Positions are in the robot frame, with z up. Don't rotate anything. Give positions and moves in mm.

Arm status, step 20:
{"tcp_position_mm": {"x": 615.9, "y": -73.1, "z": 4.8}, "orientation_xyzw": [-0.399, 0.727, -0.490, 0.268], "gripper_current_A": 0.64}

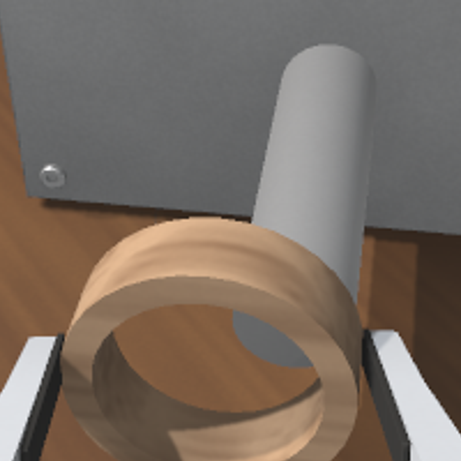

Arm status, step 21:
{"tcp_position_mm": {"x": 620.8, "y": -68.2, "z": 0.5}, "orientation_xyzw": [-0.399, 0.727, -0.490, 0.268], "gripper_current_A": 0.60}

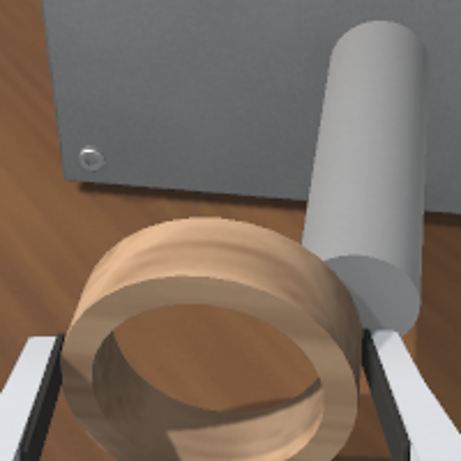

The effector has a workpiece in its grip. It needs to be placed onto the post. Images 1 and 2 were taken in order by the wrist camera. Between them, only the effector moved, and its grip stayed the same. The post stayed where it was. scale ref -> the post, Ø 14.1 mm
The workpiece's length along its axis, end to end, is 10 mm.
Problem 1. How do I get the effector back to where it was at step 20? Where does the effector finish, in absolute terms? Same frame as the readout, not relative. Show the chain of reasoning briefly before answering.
Now at {"x": 620.8, "y": -68.2, "z": 0.5}
Move by {"x": -4.9, "y": -4.9, "z": 4.3}
x: 620.8 - 4.9 = 615.9
y: -68.2 - 4.9 = -73.1
z: 0.5 + 4.3 = 4.8
Answer: {"x": 615.9, "y": -73.1, "z": 4.8}
